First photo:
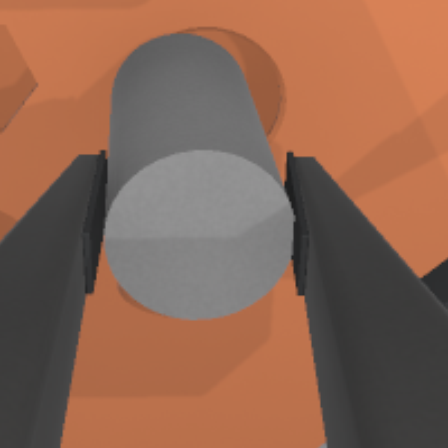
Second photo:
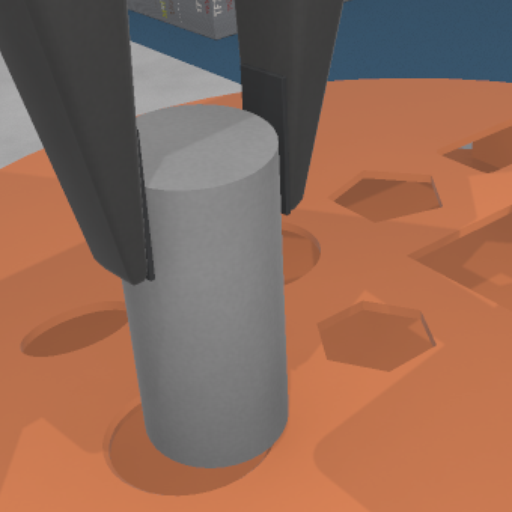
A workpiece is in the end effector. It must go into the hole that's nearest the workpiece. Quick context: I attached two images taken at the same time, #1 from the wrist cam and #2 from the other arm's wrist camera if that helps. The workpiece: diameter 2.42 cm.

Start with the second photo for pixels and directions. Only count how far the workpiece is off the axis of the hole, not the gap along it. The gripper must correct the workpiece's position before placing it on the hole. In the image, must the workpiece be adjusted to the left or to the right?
To the left

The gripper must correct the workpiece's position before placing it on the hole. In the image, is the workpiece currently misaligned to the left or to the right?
To the right

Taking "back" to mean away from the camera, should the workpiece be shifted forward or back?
forward

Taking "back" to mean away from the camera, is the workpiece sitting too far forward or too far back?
too far back

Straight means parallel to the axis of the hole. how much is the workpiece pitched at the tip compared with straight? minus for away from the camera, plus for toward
-6°
